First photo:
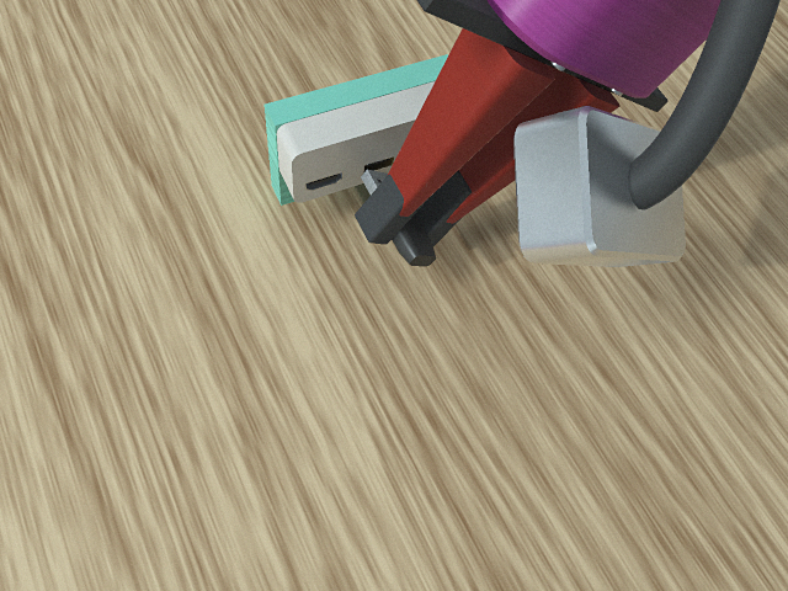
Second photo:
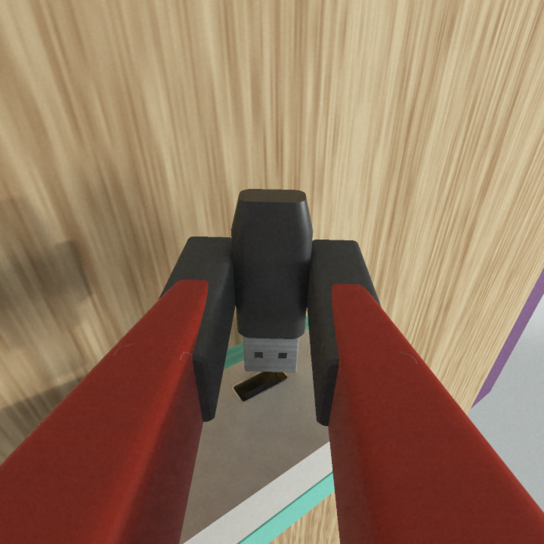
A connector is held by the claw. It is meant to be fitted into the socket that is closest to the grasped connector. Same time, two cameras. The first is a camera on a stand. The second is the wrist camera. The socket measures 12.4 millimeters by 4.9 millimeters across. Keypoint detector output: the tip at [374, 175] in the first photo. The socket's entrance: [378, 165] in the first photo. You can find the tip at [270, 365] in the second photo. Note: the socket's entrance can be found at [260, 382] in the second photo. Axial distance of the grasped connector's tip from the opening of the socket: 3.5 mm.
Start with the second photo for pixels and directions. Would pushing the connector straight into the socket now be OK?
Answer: Not yet. Turn the connector 35° anticlockwise, as seen from its rear end. Move the connector 2.4 mm to the left and 2.2 mm toward the viewer. Then slide it straight in.
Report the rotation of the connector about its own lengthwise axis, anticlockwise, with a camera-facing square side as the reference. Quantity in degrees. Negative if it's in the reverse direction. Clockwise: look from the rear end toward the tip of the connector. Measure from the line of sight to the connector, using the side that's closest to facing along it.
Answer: -1
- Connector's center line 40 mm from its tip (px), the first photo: [420, 256]
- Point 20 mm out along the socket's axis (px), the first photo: [401, 204]
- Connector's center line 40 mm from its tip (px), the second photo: [272, 206]
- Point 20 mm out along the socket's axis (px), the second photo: [259, 318]
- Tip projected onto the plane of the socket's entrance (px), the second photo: [270, 374]
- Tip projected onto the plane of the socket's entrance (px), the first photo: [371, 168]
